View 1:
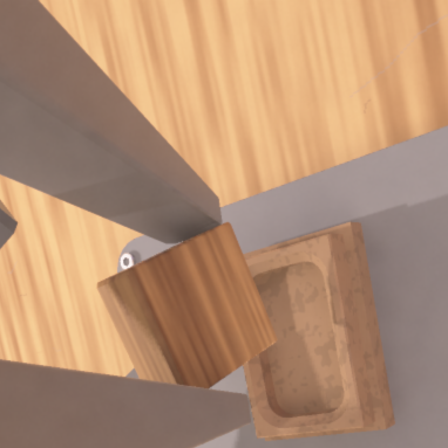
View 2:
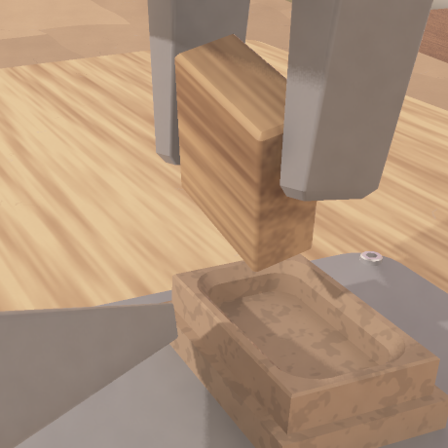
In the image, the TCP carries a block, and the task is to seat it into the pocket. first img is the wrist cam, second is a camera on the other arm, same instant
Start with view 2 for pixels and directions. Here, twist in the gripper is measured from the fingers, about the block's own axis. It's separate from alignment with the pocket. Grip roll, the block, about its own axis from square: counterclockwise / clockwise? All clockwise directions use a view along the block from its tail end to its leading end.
Clockwise
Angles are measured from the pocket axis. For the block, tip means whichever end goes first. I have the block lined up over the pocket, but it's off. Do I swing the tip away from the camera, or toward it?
Toward the camera.
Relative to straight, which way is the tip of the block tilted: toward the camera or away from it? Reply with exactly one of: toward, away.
away
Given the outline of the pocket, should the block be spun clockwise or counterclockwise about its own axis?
Clockwise
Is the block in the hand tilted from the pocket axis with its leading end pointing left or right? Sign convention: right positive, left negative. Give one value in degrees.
1.1
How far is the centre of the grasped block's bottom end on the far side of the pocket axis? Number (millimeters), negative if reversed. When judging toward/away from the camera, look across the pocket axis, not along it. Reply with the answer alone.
9.5
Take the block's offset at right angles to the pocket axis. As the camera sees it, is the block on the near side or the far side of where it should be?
the far side
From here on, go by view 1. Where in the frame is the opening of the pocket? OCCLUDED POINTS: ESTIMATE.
(290, 343)
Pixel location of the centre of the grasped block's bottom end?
(237, 287)
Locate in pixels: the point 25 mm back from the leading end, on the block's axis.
(153, 336)
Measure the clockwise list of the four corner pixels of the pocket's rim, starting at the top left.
(239, 277), (315, 256), (343, 412), (267, 421)
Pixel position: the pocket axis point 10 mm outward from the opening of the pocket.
(267, 348)
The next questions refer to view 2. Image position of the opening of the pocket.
(293, 311)
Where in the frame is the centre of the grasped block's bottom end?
(243, 218)
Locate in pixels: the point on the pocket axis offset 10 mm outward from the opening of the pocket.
(299, 258)
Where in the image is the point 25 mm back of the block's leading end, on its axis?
(245, 98)
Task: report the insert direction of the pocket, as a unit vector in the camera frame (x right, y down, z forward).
[0.03, 0.88, 0.48]
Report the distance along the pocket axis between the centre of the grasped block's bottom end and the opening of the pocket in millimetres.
12.2 mm
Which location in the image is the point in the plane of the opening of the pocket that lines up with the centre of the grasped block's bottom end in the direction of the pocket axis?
(239, 279)
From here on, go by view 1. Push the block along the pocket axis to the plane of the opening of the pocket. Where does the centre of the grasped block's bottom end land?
(266, 285)
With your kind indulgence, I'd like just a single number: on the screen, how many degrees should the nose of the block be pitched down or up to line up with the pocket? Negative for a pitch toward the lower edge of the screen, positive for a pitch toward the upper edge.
-16.5°
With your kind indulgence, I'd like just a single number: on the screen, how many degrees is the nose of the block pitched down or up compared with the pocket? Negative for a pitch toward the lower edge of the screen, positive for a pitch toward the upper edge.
+16.5°
